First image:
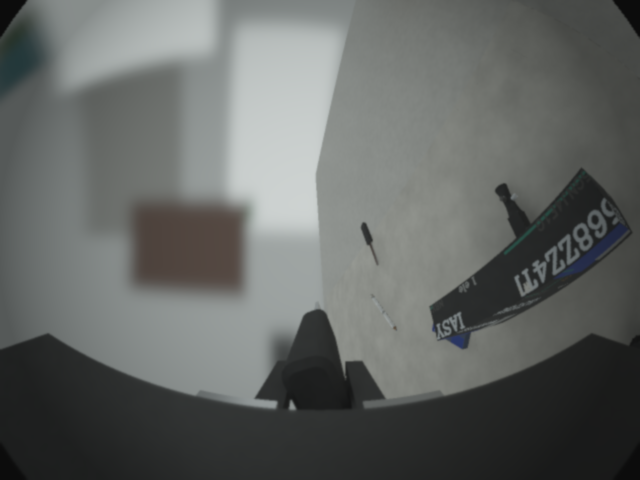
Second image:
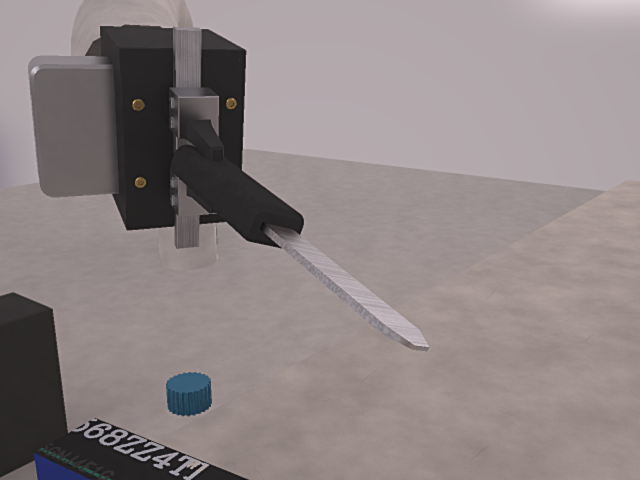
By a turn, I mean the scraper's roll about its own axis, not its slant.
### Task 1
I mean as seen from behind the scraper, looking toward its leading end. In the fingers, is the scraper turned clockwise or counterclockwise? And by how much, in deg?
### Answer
20° counterclockwise

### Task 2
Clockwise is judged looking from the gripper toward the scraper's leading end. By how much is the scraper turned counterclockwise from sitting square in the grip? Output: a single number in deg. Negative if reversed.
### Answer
20
